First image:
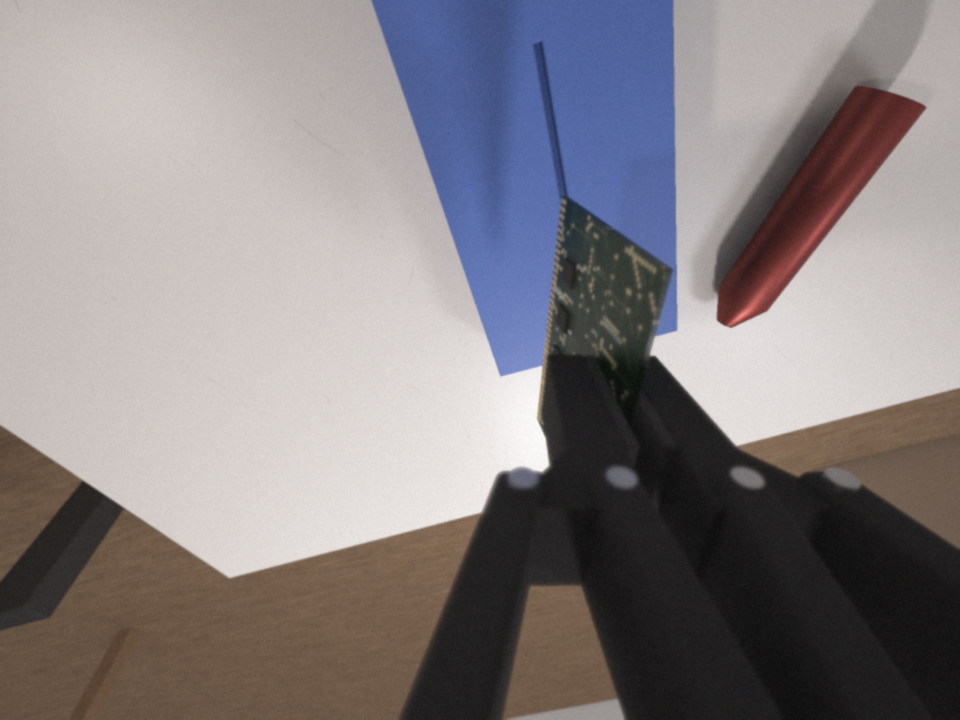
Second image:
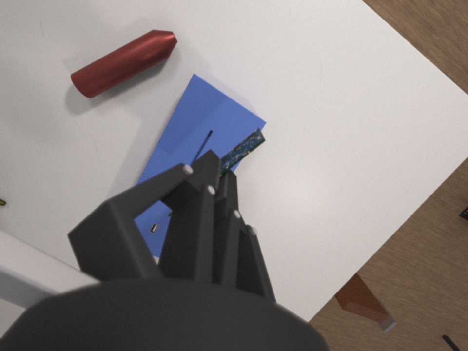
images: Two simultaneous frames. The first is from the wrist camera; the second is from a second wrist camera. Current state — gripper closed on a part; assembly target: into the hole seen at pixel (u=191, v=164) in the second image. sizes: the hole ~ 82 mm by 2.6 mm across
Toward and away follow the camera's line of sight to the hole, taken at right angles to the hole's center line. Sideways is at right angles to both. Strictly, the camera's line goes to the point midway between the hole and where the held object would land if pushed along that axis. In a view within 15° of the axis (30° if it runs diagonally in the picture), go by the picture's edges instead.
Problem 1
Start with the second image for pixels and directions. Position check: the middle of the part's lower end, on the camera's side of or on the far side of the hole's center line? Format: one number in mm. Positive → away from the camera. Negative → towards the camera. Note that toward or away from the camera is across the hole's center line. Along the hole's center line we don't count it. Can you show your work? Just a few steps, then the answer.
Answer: The second image: leading end at (222, 158), hole at (191, 164)
The first image: leading end at (549, 324), hole at (561, 184)
Let g be the gap along the axis, d the offset away from the second image's camera, and s the offset to the right in the second image
s ≈ 27.3 mm
In the second image it looks -13.1 mm out along the axis: 0.36 g + 0.92 d - 0.16 s = -13.1
In the first image it looks 31.8 mm out along the axis: 0.34 g - 0.94 d - 0.05 s = 31.8
Solving: g = 34.3 mm, d = -22.9 mm
=> -22.9
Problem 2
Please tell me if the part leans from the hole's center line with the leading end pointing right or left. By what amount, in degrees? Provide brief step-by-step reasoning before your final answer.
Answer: Leading end at (222, 158)
10 mm back along its center line: (220, 161)
If it were straight, that would be at (222, 162)
The difference has a component of 1.7 px left
At about 1.22 px/mm, that's 1.7 / 1.22 = 1.4 mm
Its back end leans asin(1.4 / 10) = 8° that way, so its leading end points right
=> Right, 8°
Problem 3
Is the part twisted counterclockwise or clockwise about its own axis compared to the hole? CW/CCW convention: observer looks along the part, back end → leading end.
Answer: Clockwise
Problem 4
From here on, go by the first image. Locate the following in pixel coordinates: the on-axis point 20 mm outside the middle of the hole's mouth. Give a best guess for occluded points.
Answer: (575, 202)
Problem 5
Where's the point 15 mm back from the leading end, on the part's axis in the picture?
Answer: (564, 348)
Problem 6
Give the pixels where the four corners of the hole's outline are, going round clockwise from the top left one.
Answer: (534, 47), (543, 44), (582, 283), (575, 285)
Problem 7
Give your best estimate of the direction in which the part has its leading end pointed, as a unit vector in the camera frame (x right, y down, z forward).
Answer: [-0.19, -0.55, 0.82]
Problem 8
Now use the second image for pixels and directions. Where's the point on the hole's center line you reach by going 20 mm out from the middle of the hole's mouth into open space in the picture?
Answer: (189, 171)
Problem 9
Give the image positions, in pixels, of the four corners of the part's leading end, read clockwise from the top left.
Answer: (189, 183), (257, 128), (258, 130), (190, 185)
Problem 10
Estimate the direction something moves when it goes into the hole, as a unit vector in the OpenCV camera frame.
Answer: [-0.09, -0.39, 0.92]
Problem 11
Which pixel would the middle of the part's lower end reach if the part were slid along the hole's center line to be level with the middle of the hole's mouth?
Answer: (221, 147)
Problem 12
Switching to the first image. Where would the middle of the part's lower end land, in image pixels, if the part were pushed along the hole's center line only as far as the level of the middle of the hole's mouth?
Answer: (533, 277)
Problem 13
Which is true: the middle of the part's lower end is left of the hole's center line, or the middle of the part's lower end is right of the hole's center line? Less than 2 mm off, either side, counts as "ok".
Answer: Left
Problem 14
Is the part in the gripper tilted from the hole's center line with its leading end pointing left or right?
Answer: Left
